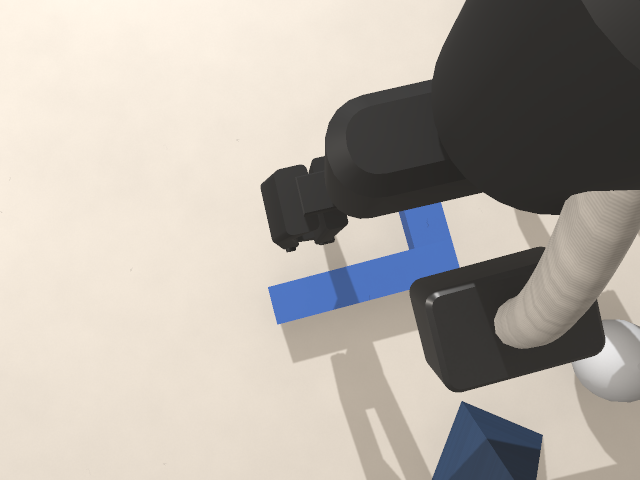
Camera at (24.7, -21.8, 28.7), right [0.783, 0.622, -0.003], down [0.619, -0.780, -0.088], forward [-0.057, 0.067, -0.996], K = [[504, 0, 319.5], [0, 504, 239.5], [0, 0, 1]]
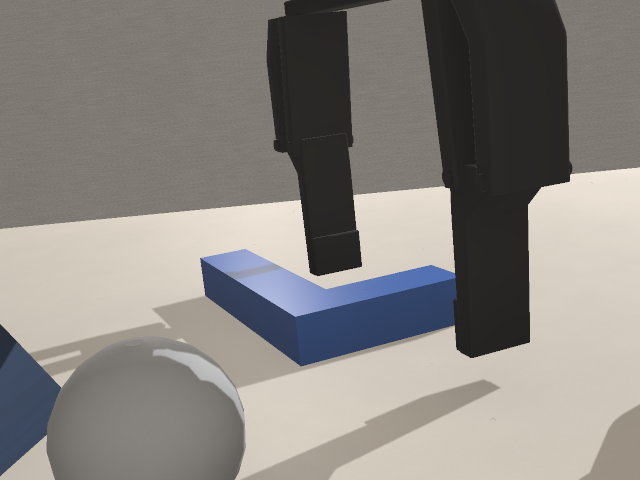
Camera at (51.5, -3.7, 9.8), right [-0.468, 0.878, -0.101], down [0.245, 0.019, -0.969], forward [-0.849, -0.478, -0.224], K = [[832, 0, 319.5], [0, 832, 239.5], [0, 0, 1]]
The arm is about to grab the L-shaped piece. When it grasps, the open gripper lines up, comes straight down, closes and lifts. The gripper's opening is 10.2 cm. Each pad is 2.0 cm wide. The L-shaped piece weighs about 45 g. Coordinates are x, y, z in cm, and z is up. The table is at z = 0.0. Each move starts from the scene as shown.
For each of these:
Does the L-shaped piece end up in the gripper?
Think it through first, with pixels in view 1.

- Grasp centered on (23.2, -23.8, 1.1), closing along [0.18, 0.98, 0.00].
Open fingertips: (206, 358) and (348, 234)
Their height above the table: 1.1 cm
Way in: clear.
The fingers overlap it by 0.6 cm from their tips.
They meet a corner or a slope.
That's too steep for friction to hold.
Answer: No

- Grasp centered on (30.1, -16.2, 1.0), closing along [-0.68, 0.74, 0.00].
Open fingertips: (453, 174) and (471, 360)
Their height above the table: 1.0 cm
Way in: clear.
The fingers overlap it by 0.6 cm from their tips.
They meet a corner or a slope.
That's too steep for friction to hold.
Answer: No

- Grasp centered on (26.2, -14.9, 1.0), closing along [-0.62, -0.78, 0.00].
Open fingertips: (330, 224) and (508, 183)
Their height above the table: 1.0 cm
Way in: clear.
The fingers overlap it by 0.7 cm from their tips.
Width at the pads: 2.0 cm
Once gripped, the pads press on it head-on.
Weight: about 45 g
Center of mass: (380, 259), 3.7 cm horizontally from the middle of where it's gripped
The pads can hold that.
Answer: Yes

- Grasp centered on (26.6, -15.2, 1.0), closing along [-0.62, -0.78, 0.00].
Open fingertips: (333, 233) and (512, 192)
Their height above the table: 1.0 cm
Way in: clear.
The fingers overlap it by 0.7 cm from their tips.
Width at the pads: 2.0 cm
Once gripped, the pads press on it head-on.
Weight: about 45 g
Center of mass: (380, 259), 3.4 cm horizontally from the middle of where it's gripped
The pads can hold that.
Answer: Yes

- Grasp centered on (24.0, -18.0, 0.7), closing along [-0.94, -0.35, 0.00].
Open fingertips: (269, 196) and (443, 252)
Their height above the table: 0.7 cm
Way in: a finger hits the L-shaped piece at (442, 268).
Answer: No
